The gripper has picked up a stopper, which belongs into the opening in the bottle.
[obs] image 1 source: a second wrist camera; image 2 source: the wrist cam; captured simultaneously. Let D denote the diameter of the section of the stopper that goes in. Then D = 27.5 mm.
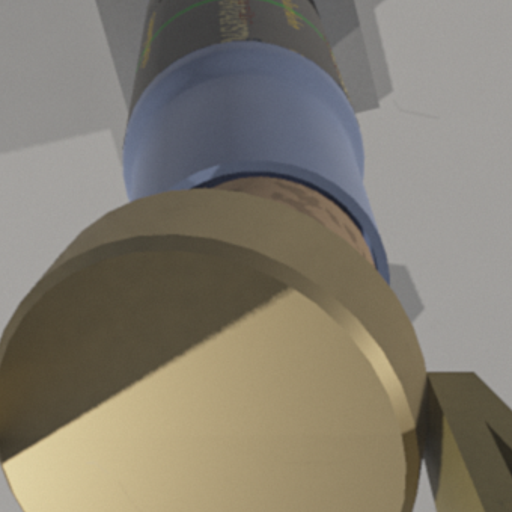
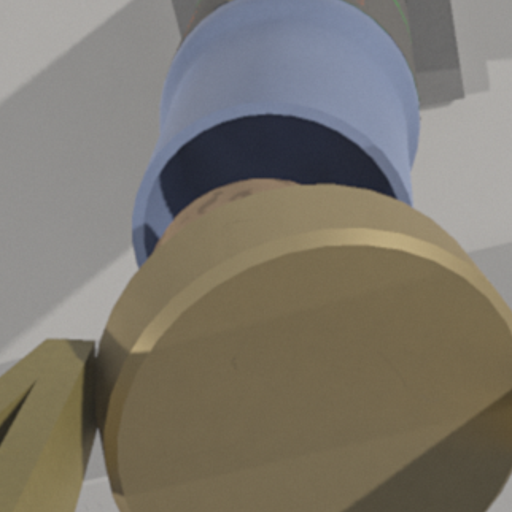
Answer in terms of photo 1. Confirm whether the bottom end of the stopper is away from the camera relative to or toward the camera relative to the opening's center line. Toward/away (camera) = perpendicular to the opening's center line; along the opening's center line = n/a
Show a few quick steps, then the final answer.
Photo 1: leading end at (268, 278), opening at (254, 288)
Photo 2: leading end at (258, 284), opening at (274, 240)
Let g be the gap along the axis, d the offset away from photo 1's camera, and s the offset to the right in photo 1
s ≈ 1.7 mm
In photo 1 it looks -0.8 mm out along the axis: 0.45 g + 0.89 d - 0.01 s = -0.8
In photo 2 it looks 4.9 mm out along the axis: 0.4 g - 0.9 d + 0.17 s = 4.9
Solving: g = 4.5 mm, d = -3.1 mm
Answer: Toward

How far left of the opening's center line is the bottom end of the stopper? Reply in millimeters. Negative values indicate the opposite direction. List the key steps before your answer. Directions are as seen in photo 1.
Leading end at (268, 278), opening at (254, 288)
Gap along the axis ≈ 4.4 mm
Pushed straight in, it lands at (266, 261)
Its miss has a component of 14.8 px right
Scale that way ≈ 8.81 px/mm
Offset = 14.8 / 8.81 = 1.7 mm
Answer: -1.7

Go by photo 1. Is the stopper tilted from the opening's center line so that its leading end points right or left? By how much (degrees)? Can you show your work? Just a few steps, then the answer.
Leading end at (268, 278)
30 mm back along its center line: (197, 435)
If it were straight, that would be at (287, 438)
The difference has a component of 89.3 px left
At about 11.53 px/mm, that's 89.3 / 11.53 = 7.7 mm
Its rear end leans asin(7.7 / 30) = 15° that way, so its leading end points right
Answer: 15° right

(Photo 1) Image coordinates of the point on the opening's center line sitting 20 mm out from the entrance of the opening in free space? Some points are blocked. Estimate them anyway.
(263, 382)

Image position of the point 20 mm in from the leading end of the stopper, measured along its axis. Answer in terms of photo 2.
(299, 373)

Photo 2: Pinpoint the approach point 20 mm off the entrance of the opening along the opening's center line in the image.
(262, 323)

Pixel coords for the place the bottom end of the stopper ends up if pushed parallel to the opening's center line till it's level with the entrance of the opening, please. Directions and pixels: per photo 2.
(260, 267)

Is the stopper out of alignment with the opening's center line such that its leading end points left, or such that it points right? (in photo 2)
Left

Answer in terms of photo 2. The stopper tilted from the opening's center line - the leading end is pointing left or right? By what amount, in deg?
15° left
